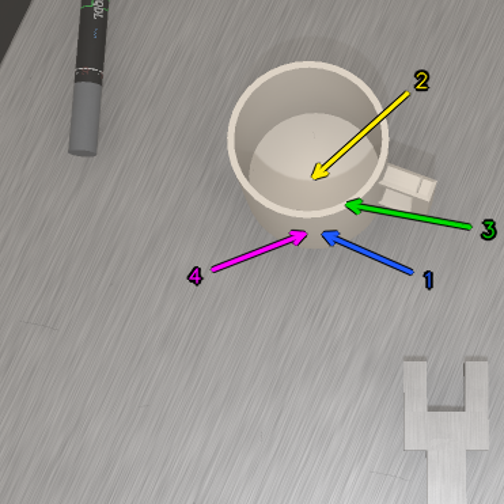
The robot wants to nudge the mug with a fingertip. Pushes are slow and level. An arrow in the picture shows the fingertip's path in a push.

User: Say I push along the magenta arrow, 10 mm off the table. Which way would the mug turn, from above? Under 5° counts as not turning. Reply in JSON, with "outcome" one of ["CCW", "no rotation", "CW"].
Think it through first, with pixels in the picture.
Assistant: The push goes from [213, 269] to [303, 234].
In the picture, it goes mostly right.
The center of mass is at [322, 166]. Projected to the push's height, it's at [324, 177].
The push's line passes below the center of mass.
Pushing right, below the center of mass, turns it counterclockwise.
Answer: {"outcome": "CCW"}
